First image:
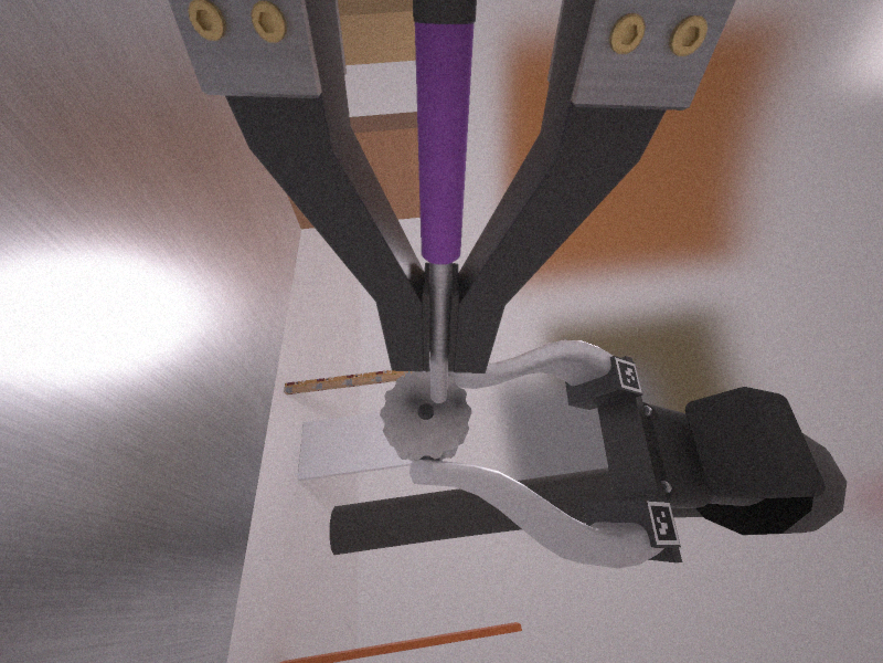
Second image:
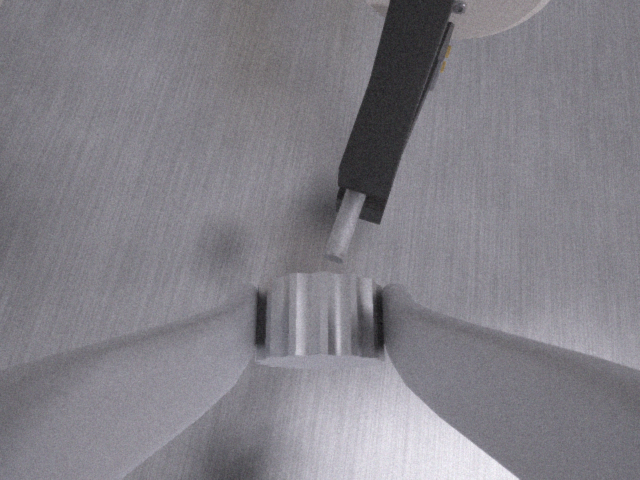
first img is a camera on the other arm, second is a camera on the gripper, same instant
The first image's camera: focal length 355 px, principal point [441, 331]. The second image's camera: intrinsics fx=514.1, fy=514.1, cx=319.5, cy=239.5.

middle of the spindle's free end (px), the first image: [438, 396]
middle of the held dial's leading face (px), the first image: [426, 411]
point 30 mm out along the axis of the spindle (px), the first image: [438, 443]
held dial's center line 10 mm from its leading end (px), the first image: [426, 419]
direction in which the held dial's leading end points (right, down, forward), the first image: [0.03, -0.47, -0.88]
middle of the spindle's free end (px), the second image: [333, 258]
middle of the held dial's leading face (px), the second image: [319, 288]
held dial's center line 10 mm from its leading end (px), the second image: [319, 328]
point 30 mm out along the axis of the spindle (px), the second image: [292, 376]
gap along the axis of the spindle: 7.3 mm
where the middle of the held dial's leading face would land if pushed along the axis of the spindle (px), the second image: [328, 262]
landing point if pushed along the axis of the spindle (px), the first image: [425, 398]
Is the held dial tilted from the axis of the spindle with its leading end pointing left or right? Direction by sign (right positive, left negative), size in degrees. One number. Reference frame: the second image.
-18.7
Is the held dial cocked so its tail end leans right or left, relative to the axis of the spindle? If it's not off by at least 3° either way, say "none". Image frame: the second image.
right
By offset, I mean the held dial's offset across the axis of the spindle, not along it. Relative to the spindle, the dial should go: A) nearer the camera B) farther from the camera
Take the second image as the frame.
A
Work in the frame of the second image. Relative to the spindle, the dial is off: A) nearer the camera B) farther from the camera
B
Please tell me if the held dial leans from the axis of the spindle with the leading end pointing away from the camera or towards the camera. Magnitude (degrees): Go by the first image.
18.7° towards
